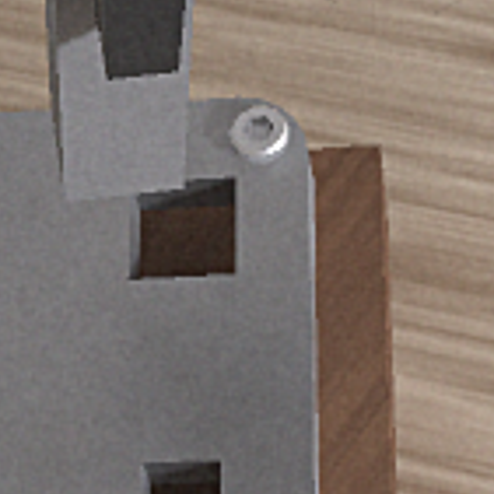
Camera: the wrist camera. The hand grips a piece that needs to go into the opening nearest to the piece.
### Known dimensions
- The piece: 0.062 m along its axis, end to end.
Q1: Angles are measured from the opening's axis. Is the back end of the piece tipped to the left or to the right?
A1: right

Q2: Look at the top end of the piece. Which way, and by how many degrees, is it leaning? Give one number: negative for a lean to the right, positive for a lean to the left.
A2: -10°

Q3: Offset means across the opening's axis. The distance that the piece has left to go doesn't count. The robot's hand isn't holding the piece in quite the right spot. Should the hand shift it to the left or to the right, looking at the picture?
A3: It should shift it to the right.

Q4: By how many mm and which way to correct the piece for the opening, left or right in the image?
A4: 4.0 mm right

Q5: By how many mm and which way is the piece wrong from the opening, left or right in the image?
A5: 4.0 mm left

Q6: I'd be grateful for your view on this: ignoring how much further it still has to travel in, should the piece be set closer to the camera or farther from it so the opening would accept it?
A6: farther

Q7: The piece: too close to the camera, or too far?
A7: Too close

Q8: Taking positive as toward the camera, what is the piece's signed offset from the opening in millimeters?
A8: +4.7 mm

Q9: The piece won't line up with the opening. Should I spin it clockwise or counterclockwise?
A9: Spin it 9° clockwise.

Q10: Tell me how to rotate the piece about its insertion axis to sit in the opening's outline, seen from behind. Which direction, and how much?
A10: Clockwise, 9 degrees

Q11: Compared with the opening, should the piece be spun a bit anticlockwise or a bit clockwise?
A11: clockwise
